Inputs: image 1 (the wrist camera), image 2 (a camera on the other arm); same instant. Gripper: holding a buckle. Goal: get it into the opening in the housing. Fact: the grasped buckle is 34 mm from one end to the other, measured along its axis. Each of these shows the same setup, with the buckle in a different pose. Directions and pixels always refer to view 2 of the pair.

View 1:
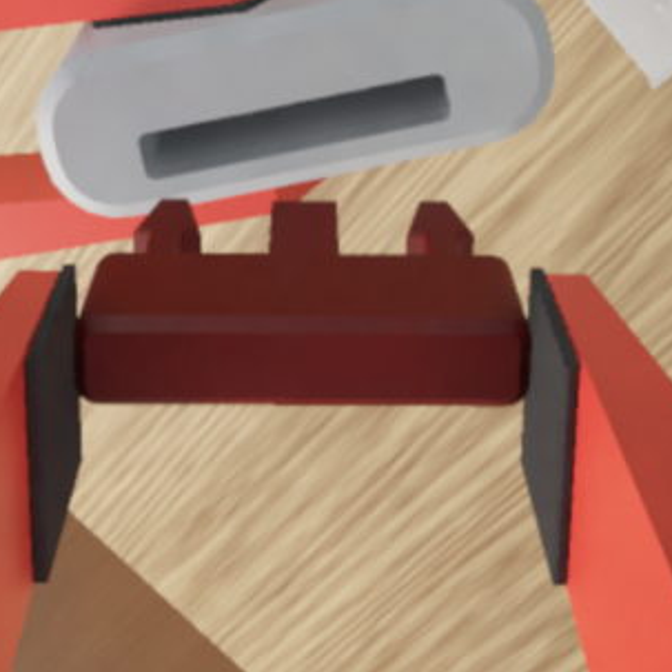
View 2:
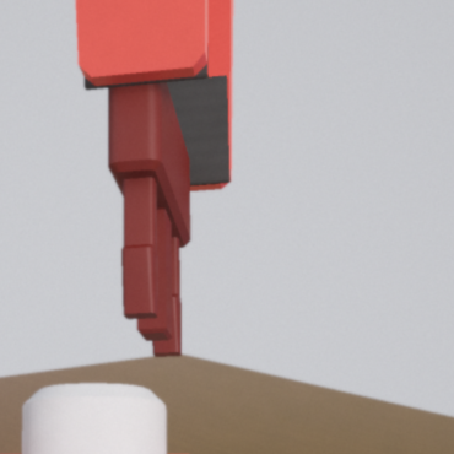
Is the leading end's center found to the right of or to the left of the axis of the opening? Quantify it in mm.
6 mm right

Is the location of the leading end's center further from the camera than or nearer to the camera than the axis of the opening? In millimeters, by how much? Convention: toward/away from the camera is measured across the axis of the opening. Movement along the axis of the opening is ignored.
0 mm

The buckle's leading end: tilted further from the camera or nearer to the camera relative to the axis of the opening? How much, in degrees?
0°

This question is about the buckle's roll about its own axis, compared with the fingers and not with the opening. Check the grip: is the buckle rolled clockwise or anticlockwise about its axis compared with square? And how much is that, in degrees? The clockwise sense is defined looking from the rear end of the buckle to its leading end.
0°

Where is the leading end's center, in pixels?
(154, 336)

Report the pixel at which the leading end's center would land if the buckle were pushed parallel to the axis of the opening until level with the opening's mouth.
(155, 414)

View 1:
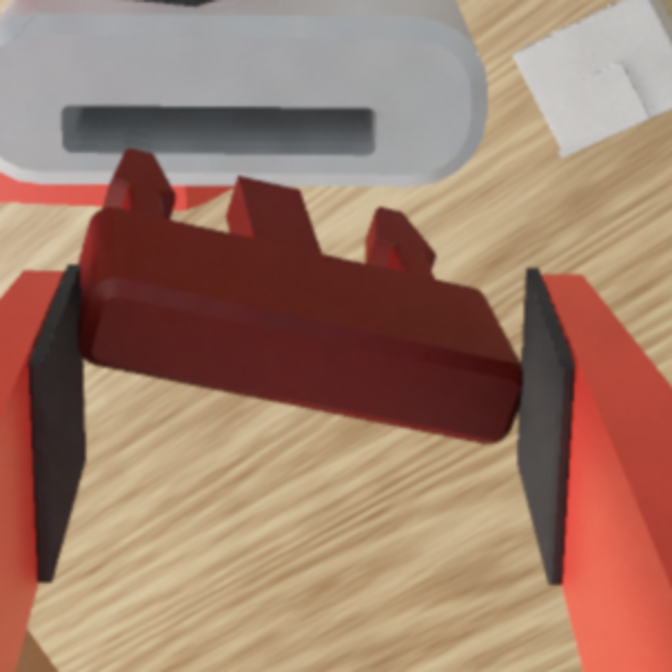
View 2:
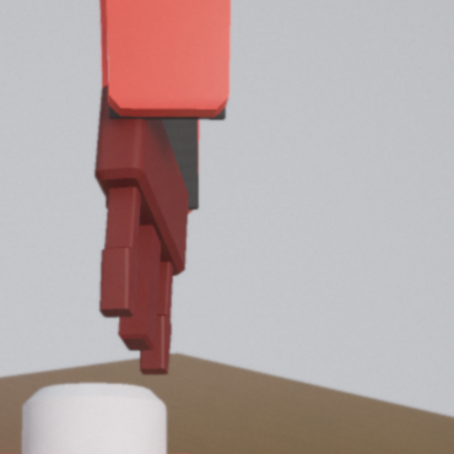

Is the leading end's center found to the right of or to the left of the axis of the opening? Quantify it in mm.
3 mm right

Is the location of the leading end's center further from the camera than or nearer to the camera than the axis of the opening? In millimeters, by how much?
5 mm further

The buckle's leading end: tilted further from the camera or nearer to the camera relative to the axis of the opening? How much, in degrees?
8° nearer

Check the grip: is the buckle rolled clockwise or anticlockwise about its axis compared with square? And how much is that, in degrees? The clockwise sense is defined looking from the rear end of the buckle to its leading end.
16° clockwise

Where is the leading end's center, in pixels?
(136, 344)

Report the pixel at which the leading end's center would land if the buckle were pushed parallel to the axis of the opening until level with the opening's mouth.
(136, 419)
